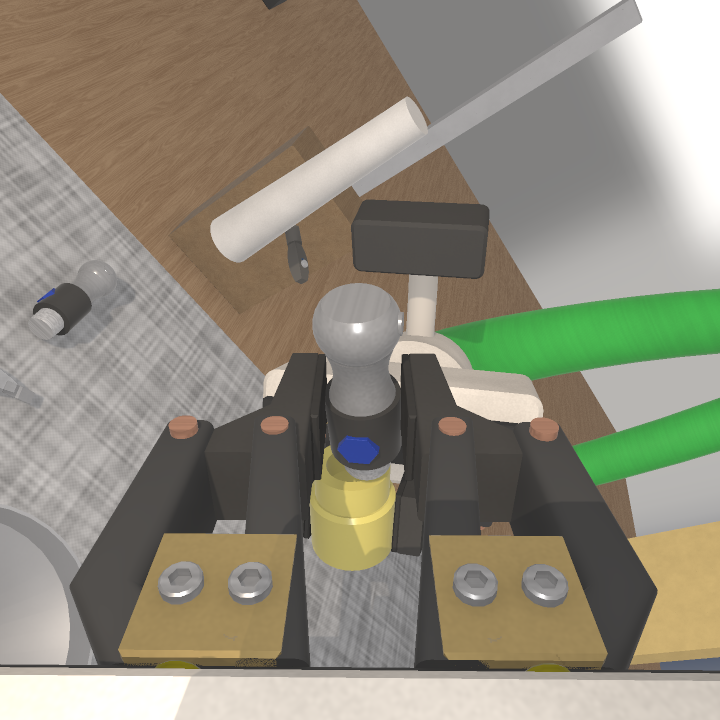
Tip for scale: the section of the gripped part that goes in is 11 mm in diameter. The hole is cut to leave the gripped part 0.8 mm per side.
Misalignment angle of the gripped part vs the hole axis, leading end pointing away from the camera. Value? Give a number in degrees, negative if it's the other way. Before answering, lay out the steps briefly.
Leading end at (367, 462)
30 mm back along its center line: (360, 366)
If it were straight, that would be at (368, 349)
The difference has a component of 13.9 px towards the camera
At about 2.43 px/mm, that's 13.9 / 2.43 = 5.7 mm
Its back end leans asin(5.7 / 30) = 11° that way, so its leading end points away from the camera
So: 11
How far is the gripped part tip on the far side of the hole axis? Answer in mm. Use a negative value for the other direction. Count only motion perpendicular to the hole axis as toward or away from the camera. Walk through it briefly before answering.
Leading end at (367, 462), hole at (352, 464)
Gap along the axis ≈ 3.1 mm
Pushed straight in, it lands at (367, 472)
Its miss has a component of 8.2 px towards the camera
Scale that way ≈ 2.77 px/mm
Offset = 8.2 / 2.77 = 3.0 mm
So: -3.0
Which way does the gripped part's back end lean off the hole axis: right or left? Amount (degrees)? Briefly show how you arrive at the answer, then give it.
Leading end at (367, 462)
30 mm back along its center line: (360, 366)
If it were straight, that would be at (368, 349)
The difference has a component of 8.3 px left
At about 4.9 px/mm, that's 8.3 / 4.9 = 1.7 mm
Its back end leans asin(1.7 / 30) = 3° that way, so its leading end points right
So: 3° left
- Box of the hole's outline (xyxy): [326, 447, 378, 482]
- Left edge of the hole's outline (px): (326, 464)
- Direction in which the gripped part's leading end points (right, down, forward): [0.06, 0.75, 0.65]
